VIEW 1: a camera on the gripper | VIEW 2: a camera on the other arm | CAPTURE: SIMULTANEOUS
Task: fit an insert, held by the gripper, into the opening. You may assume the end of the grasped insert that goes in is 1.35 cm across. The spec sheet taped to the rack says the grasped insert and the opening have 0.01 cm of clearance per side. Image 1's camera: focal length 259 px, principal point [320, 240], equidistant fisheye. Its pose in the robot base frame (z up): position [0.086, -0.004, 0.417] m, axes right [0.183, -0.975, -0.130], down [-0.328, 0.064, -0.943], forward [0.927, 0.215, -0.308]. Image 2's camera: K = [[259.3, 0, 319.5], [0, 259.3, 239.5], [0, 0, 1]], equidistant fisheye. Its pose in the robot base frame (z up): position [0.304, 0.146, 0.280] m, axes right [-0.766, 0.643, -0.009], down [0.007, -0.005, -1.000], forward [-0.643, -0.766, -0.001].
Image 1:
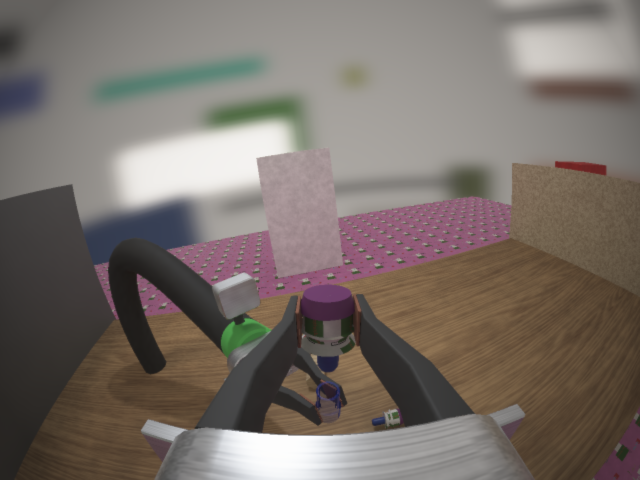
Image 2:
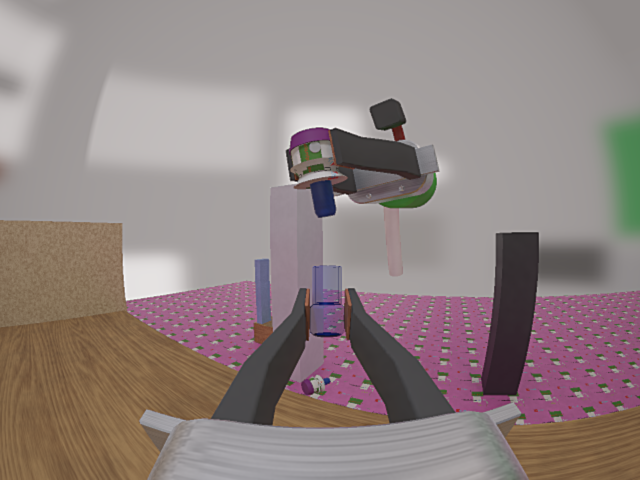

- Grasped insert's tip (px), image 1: [328, 367]
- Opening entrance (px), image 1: [328, 390]
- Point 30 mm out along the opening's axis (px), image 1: [327, 367]
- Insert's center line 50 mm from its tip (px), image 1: [327, 297]
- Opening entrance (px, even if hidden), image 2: [327, 266]
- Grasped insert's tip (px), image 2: [326, 216]
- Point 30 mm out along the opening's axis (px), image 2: [326, 217]
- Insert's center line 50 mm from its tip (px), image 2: [312, 139]
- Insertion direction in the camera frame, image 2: [0.00, 0.98, -0.17]
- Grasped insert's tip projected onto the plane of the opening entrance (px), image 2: [326, 266]
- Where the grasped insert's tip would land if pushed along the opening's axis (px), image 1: [328, 390]
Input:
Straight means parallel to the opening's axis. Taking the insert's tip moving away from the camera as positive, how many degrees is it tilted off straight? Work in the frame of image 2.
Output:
13°
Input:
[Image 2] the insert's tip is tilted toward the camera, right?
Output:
no
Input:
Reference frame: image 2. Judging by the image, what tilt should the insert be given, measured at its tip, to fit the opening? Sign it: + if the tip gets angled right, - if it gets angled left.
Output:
-10°
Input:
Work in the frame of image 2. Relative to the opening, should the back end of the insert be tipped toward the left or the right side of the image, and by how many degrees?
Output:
Toward the right side, 10 degrees
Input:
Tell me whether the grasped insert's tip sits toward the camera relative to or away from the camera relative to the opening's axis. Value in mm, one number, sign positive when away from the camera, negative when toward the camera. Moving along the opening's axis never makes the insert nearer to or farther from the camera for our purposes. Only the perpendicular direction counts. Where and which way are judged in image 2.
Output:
0
